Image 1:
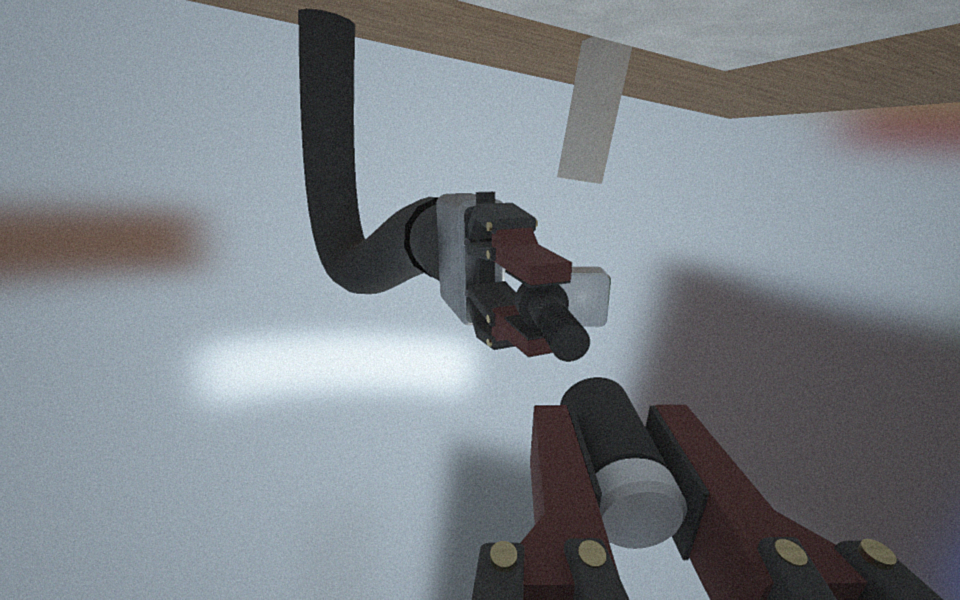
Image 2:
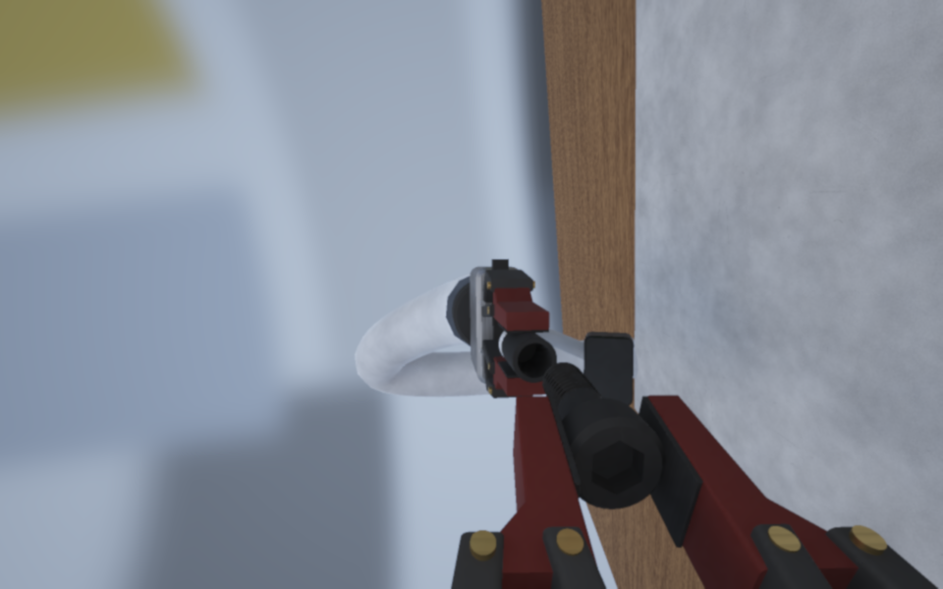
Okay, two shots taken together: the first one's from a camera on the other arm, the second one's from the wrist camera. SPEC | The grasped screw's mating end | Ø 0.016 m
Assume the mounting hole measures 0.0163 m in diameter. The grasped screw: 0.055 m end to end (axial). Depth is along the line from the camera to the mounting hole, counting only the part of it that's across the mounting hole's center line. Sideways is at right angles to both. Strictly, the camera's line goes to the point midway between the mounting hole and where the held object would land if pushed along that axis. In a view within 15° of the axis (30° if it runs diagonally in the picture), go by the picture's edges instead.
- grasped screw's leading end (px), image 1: (571, 344)
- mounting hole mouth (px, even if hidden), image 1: (593, 404)
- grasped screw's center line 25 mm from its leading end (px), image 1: (554, 320)
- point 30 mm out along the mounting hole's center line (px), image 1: (572, 354)
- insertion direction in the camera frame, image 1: [0.01, 0.40, -0.92]
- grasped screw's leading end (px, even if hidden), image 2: (562, 381)
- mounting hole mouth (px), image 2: (534, 360)
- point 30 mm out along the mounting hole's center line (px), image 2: (553, 379)
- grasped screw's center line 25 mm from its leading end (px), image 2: (581, 410)
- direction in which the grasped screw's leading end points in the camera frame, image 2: [-0.01, -0.16, 0.99]
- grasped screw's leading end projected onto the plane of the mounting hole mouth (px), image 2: (539, 360)
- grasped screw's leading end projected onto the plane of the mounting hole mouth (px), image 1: (594, 398)
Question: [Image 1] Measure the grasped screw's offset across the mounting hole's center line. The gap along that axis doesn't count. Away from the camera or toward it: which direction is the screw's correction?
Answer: Away from the camera.
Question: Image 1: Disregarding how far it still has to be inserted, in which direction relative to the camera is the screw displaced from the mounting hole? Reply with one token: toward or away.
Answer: toward
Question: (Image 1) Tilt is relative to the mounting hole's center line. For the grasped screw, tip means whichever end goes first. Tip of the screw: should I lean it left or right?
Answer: Left.
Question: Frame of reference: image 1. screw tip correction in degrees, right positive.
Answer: -6
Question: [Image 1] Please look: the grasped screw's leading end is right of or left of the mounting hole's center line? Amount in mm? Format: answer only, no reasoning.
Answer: 1.1 mm right
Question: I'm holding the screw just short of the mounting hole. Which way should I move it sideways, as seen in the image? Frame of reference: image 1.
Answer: Left.
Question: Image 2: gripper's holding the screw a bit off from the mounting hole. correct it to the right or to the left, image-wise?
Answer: to the left
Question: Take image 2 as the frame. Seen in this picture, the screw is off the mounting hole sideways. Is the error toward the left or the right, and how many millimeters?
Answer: Toward the right, 2.4 mm
